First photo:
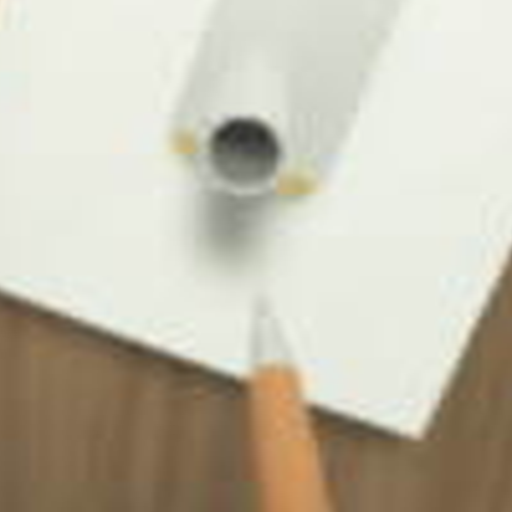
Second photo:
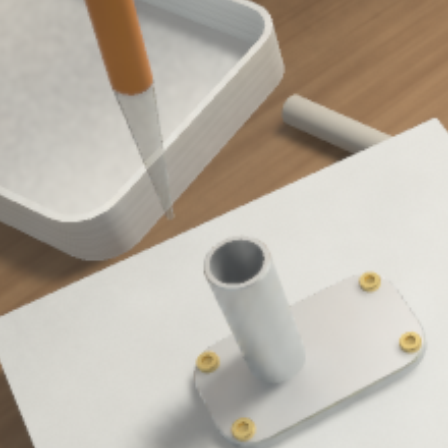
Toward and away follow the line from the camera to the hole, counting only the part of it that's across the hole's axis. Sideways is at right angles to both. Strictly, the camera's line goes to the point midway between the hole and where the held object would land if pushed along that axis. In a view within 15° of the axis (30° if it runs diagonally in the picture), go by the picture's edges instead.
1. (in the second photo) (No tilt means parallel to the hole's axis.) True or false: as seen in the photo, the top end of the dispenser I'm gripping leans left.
False

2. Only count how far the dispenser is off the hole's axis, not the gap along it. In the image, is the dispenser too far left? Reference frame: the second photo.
Yes

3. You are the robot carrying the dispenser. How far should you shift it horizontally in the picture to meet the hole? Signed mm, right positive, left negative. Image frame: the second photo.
+8.5 mm

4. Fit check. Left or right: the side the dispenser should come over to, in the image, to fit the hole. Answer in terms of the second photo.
Right

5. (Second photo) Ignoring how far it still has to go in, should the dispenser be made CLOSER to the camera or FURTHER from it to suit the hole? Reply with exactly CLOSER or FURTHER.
FURTHER

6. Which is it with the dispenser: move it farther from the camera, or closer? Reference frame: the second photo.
Move it farther from the camera, 8.4 mm.
